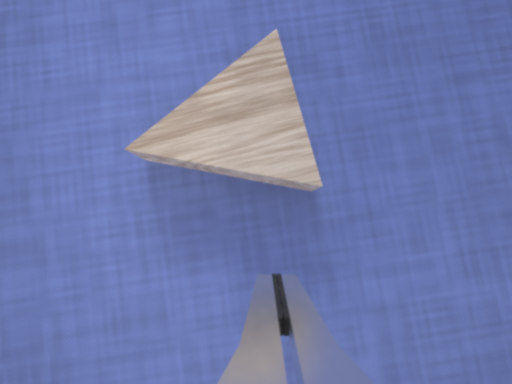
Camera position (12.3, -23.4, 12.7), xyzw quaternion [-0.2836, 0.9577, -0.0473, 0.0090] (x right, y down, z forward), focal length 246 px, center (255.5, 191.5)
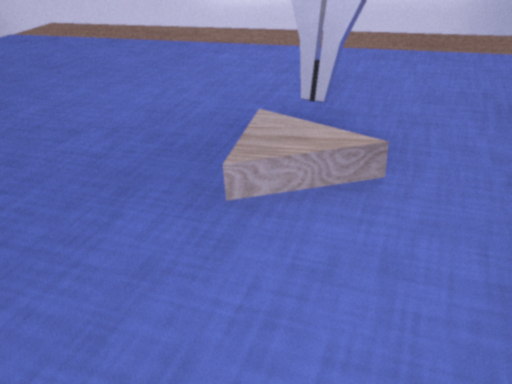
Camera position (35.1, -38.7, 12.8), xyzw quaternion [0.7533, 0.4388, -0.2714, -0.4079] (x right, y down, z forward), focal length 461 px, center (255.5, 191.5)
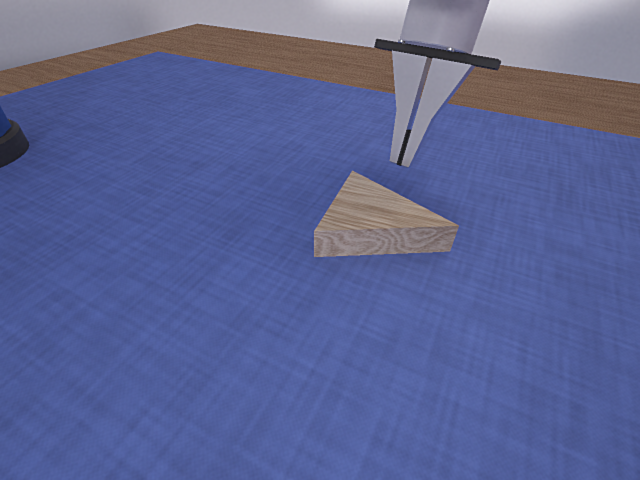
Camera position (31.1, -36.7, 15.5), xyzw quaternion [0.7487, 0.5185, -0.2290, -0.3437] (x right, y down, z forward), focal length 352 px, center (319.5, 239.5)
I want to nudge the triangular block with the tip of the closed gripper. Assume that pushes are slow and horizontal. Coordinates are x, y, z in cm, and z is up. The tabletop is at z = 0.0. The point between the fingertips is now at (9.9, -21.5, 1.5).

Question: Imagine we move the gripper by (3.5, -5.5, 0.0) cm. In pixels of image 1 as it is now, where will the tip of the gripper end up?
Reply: (275, 138)

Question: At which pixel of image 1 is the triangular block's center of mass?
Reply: (242, 128)

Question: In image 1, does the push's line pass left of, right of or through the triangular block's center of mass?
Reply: Right of it

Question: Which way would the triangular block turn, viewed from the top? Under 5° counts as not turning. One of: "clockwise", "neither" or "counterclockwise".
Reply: counterclockwise
